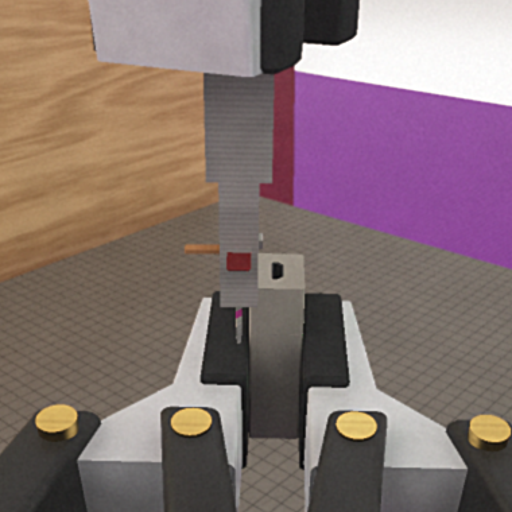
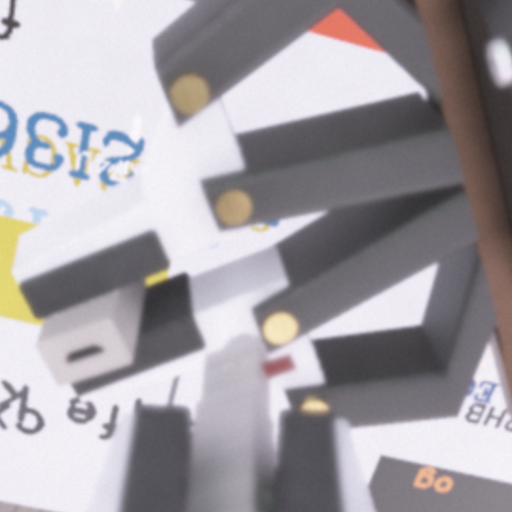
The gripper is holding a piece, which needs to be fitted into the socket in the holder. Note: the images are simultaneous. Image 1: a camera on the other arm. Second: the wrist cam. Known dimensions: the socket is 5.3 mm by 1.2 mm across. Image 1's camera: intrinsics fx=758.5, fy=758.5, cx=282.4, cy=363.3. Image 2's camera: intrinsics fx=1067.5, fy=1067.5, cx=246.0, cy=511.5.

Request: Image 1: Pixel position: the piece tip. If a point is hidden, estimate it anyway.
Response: (239, 338)

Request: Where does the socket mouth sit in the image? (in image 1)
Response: (277, 270)

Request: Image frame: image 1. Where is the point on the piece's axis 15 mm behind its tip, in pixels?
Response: (239, 207)

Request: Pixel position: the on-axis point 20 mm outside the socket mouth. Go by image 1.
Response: (281, 118)

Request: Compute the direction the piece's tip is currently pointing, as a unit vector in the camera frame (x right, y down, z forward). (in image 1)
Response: [-0.03, 0.85, 0.52]

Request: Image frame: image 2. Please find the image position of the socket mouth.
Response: (83, 353)

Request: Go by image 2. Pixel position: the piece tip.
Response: (237, 335)

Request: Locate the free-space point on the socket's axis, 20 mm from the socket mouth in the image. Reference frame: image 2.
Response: (62, 436)

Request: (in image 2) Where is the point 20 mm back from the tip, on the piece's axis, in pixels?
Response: (235, 418)

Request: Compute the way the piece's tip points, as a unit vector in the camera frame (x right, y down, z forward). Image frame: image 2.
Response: [0.01, -0.61, 0.79]

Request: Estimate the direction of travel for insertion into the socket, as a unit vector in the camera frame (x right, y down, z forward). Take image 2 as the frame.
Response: [0.01, -0.61, 0.79]

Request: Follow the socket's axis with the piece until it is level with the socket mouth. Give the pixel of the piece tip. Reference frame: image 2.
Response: (238, 332)

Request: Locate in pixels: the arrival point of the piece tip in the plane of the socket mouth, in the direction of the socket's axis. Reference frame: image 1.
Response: (239, 345)

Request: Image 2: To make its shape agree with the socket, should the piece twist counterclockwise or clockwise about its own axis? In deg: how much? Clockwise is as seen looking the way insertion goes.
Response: 3° clockwise

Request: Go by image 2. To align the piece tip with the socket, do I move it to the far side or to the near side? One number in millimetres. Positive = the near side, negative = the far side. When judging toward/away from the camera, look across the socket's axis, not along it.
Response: -6.8

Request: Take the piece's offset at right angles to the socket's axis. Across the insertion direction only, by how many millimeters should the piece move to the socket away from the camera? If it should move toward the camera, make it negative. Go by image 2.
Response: +6.8 mm
